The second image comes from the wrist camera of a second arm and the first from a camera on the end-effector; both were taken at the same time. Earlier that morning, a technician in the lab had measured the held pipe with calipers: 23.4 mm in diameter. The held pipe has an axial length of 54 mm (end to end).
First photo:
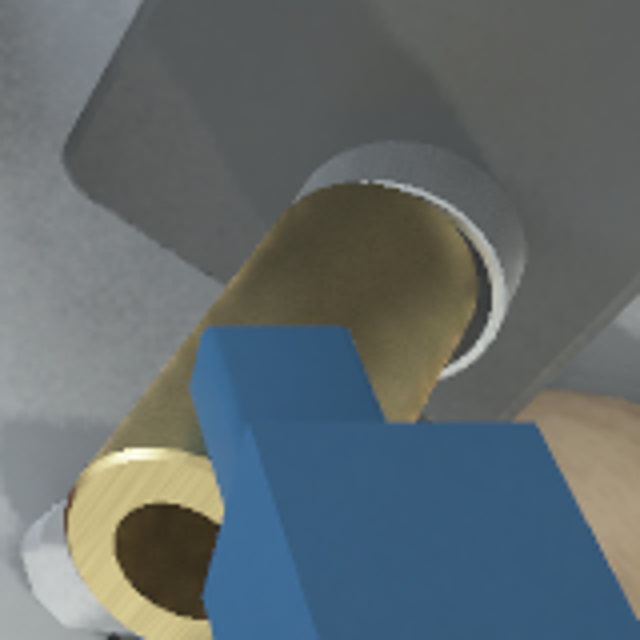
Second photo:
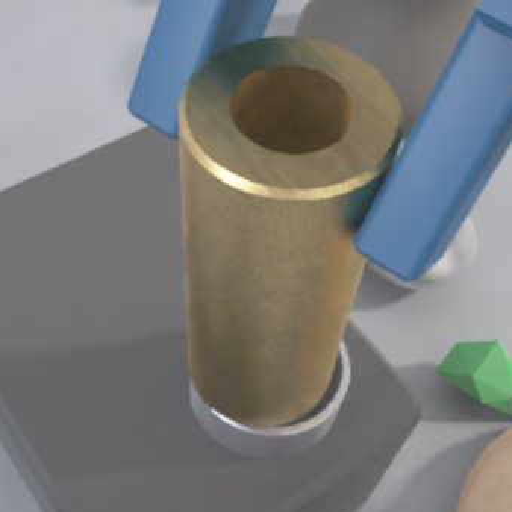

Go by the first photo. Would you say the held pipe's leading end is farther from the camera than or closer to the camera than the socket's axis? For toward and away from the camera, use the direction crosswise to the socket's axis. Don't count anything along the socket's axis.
closer
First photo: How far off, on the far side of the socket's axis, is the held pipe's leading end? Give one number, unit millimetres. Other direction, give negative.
-1
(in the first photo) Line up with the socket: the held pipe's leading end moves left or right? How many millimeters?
2 mm right
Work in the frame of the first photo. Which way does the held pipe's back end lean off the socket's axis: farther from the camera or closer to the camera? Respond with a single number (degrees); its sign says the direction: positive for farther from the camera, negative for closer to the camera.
-1
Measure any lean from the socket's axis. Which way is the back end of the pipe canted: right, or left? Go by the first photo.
It's canted left.
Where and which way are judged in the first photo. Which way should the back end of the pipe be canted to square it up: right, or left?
It should be canted right.
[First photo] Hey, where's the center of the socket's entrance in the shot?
(379, 288)
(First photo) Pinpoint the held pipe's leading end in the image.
(367, 278)
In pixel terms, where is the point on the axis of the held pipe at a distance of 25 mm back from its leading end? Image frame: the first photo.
(291, 394)
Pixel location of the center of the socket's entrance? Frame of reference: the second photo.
(271, 361)
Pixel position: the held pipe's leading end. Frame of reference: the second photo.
(260, 361)
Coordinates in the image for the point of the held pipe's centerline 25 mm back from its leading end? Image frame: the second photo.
(271, 272)
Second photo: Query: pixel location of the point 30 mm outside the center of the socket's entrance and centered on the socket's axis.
(296, 249)
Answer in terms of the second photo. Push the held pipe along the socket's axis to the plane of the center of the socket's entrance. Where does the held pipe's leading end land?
(259, 362)
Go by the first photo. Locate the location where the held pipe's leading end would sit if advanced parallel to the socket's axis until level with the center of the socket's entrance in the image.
(369, 275)
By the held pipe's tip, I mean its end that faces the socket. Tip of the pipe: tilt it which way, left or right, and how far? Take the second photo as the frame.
2° to the left
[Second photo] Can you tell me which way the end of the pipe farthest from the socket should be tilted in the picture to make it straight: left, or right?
Right
